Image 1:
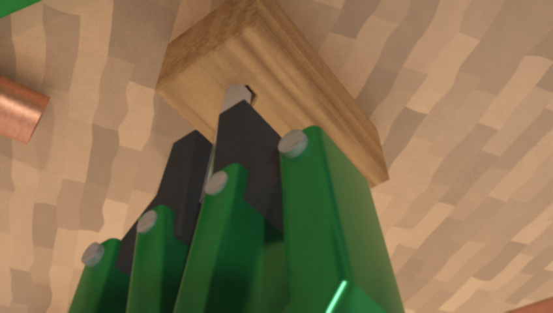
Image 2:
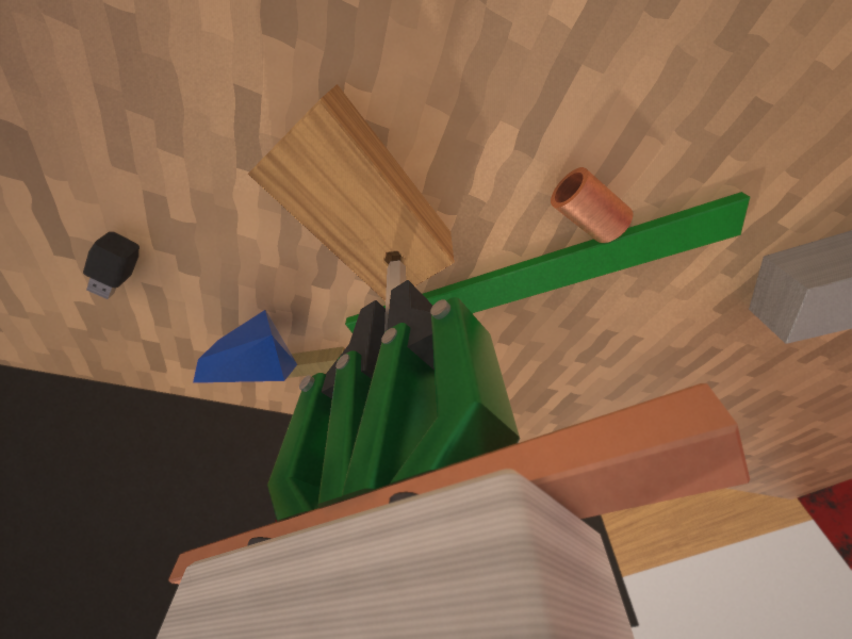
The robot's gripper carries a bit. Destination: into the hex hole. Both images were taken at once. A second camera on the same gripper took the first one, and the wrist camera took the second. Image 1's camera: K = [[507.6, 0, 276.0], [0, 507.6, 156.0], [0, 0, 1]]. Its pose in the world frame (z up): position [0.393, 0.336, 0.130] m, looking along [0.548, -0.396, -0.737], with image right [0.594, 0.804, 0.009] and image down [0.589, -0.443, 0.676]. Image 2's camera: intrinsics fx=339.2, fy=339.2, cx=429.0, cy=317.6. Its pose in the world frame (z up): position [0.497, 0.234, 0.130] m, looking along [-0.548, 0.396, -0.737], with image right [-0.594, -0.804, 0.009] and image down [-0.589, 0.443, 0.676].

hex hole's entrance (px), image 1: [242, 97]
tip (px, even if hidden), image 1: [237, 94]
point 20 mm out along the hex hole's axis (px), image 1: [238, 149]
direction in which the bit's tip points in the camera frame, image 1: [0.04, -0.61, 0.79]
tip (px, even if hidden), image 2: [396, 266]
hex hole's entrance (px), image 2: [393, 260]
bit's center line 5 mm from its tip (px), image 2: [396, 275]
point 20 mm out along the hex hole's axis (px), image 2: [389, 294]
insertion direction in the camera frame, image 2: [-0.01, -0.68, 0.74]
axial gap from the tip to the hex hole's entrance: 1 mm
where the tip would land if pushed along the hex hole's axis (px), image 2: [396, 264]
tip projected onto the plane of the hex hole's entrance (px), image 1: [238, 90]

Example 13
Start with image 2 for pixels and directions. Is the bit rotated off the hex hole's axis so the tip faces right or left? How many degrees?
left, 3.5 degrees

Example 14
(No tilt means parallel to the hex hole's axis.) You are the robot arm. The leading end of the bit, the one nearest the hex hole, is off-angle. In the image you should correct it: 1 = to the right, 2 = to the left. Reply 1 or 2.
1

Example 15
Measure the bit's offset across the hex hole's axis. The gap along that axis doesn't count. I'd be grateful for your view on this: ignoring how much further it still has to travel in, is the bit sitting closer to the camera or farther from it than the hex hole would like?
farther

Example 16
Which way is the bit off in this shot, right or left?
It's off to the right.

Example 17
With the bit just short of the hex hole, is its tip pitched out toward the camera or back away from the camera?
Out toward the camera

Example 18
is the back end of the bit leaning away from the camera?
yes

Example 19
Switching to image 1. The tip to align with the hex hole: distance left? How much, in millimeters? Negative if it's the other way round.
-1

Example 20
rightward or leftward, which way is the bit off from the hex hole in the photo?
leftward
